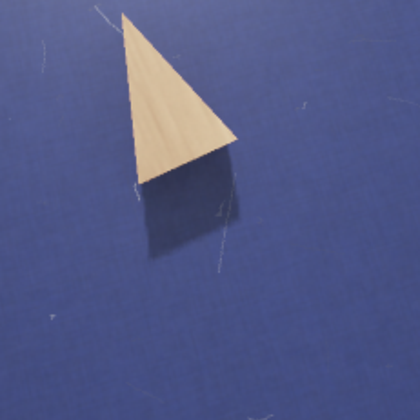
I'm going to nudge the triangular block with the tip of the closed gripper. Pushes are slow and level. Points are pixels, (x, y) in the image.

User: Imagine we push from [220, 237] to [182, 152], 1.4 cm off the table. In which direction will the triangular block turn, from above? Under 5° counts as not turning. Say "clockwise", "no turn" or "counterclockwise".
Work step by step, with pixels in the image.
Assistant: In the image, it goes mostly up.
The center of mass is at [164, 114].
The push's line passes through the center of mass.
Pushing up, through the center of mass, slides it with almost no turn.
Answer: no turn
